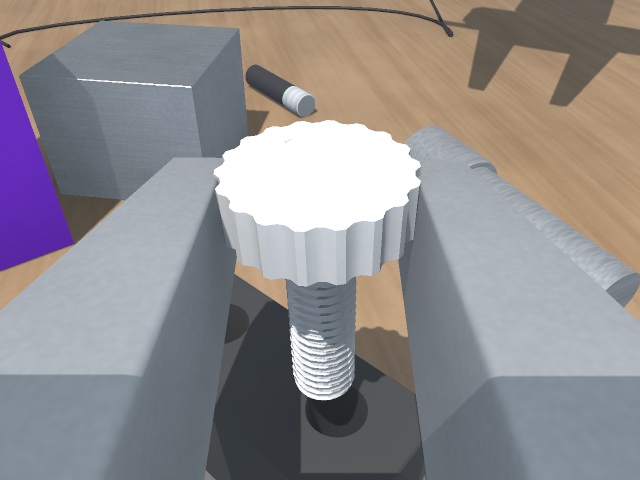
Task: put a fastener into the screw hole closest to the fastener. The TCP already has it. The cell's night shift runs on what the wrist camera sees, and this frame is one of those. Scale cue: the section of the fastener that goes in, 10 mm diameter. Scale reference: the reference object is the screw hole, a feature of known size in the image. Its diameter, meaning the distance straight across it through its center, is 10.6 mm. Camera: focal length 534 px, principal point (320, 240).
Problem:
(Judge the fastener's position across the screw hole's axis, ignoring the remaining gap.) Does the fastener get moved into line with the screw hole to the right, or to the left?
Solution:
right
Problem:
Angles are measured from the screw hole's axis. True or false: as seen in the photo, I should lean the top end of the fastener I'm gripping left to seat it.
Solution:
False
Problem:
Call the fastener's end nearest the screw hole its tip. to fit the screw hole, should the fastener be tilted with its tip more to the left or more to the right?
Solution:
left
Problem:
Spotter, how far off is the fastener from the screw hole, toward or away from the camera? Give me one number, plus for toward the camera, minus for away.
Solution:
-2.1 mm
